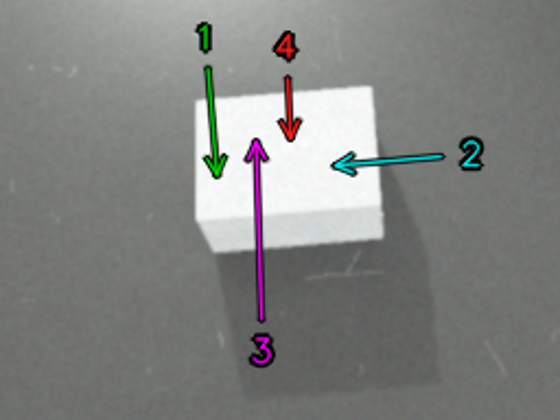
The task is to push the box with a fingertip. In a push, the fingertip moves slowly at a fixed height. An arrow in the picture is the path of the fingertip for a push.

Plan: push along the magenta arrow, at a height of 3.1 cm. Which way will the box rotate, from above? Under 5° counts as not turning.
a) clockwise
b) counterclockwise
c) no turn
a
